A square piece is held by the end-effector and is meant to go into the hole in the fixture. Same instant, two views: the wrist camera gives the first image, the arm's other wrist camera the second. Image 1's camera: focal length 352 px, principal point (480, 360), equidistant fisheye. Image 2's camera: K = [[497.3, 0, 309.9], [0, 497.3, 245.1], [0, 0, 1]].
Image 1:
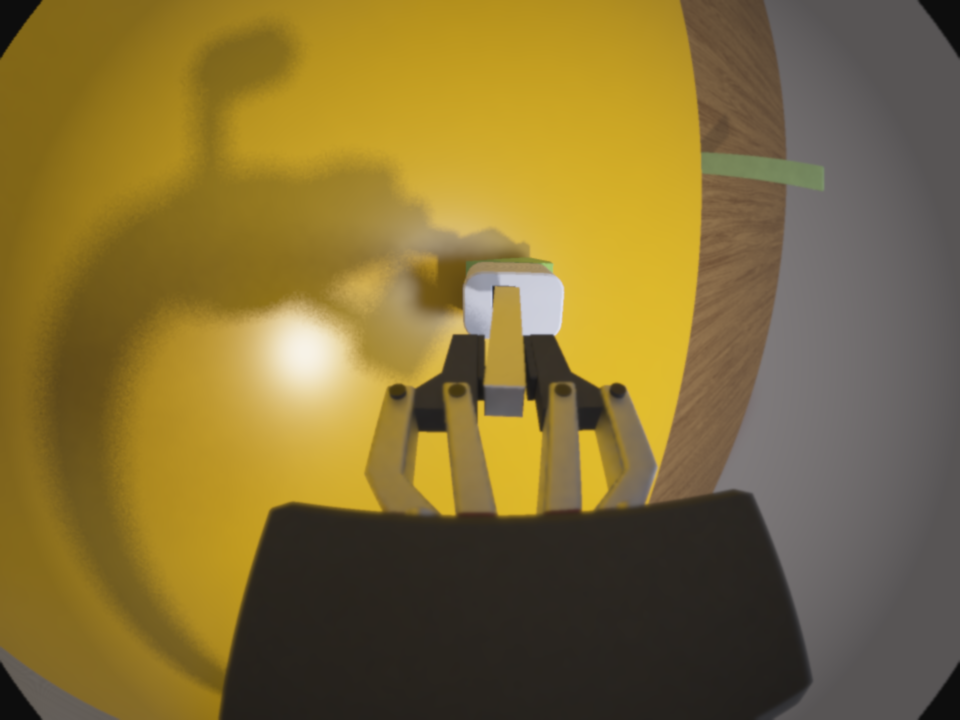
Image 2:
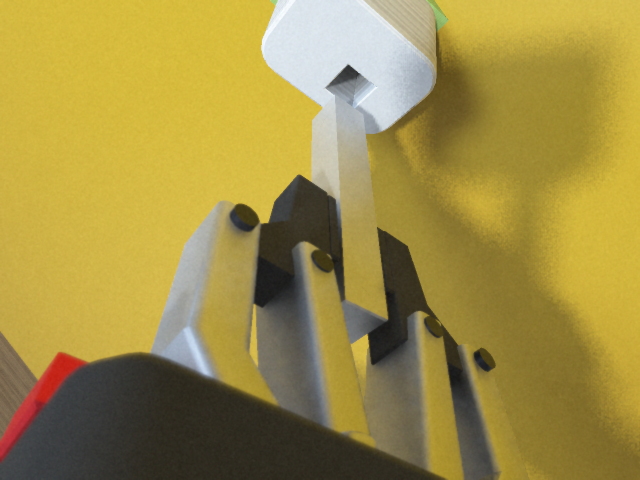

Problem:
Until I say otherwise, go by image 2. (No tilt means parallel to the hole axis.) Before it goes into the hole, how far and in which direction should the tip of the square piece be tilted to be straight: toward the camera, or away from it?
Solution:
6° toward the camera

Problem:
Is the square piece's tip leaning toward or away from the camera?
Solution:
It's leaning away from the camera.

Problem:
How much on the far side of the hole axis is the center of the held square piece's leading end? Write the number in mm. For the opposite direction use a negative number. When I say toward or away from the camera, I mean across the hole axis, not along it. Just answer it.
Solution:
2

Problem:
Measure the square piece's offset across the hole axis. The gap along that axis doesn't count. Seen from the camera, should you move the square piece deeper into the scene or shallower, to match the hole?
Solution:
Shallower

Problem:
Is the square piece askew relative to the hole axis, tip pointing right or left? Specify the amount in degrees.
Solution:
7° left

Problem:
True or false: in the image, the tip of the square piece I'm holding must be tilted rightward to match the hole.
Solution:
True
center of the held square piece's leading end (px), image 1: (507, 297)
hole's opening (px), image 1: (503, 296)
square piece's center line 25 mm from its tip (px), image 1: (506, 322)
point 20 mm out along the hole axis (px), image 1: (505, 308)
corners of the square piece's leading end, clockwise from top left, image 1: (495, 285), (519, 286), (518, 308), (494, 308)
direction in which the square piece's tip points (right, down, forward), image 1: [0.08, -0.53, 0.84]
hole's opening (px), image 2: (350, 88)
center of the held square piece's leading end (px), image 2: (337, 116)
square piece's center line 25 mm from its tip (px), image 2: (340, 171)
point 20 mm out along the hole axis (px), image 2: (343, 130)
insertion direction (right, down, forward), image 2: [0.15, -0.78, 0.61]
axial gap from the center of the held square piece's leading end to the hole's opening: 12 mm
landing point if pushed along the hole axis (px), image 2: (341, 92)
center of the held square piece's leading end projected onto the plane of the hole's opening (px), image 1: (505, 291)
